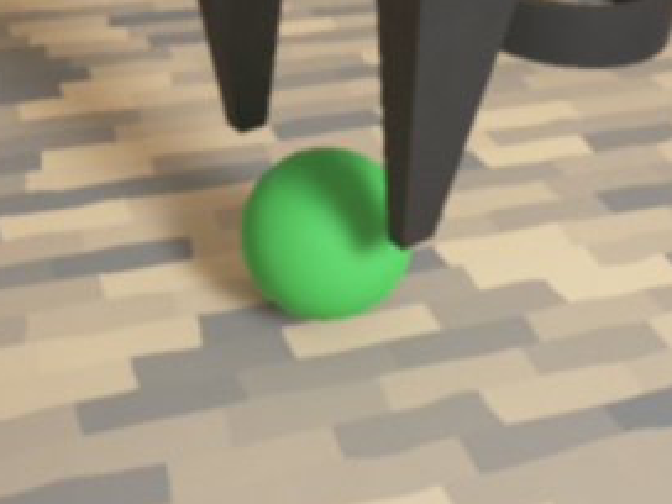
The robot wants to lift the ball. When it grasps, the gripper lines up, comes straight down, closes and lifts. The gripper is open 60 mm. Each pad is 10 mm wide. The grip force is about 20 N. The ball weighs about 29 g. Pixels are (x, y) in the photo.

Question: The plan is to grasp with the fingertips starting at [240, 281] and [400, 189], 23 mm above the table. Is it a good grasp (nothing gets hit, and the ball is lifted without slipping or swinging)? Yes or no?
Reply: Yes
